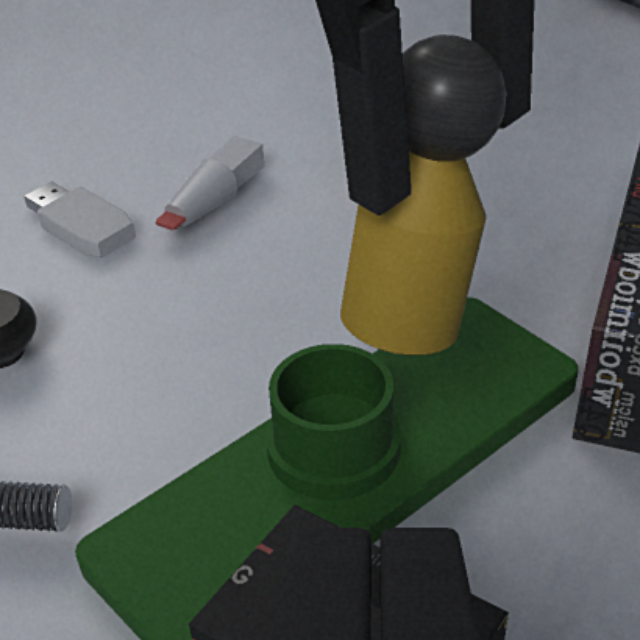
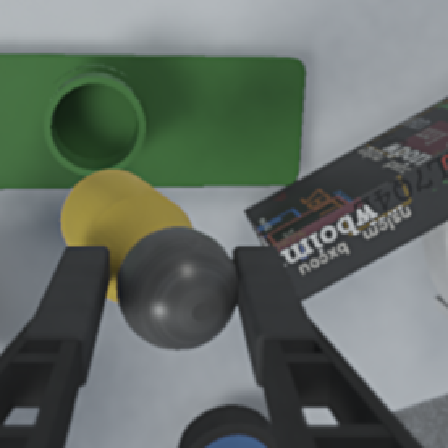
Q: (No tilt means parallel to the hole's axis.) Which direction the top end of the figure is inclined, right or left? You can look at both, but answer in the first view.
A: It is inclined to the right.

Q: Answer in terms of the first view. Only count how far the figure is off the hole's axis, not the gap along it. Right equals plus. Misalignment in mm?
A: 15.9 mm

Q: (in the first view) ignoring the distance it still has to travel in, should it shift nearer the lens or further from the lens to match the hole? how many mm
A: further from the lens, 11.8 mm

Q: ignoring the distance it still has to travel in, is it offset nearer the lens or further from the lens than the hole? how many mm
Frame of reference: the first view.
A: nearer the lens, 11.8 mm

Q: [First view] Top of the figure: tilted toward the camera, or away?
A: Away

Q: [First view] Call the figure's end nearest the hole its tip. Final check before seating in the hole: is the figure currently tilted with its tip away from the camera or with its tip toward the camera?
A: It is tilted with its tip 10° toward the camera.
